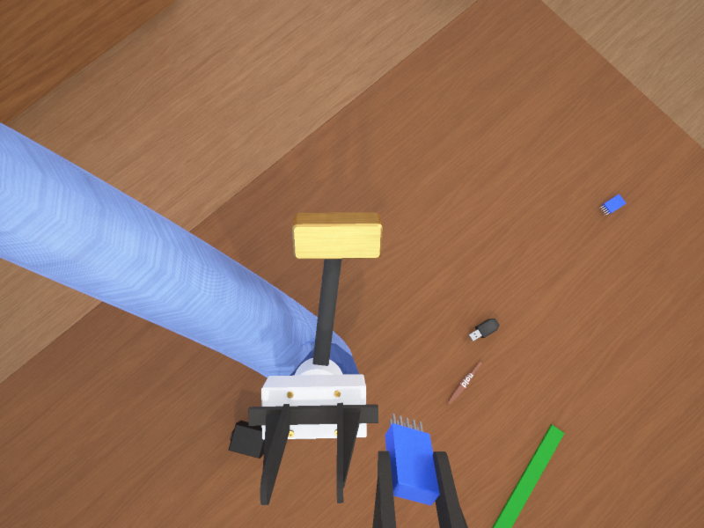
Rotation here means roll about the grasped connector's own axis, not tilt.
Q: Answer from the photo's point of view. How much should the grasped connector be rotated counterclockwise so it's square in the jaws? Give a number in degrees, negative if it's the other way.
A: +21
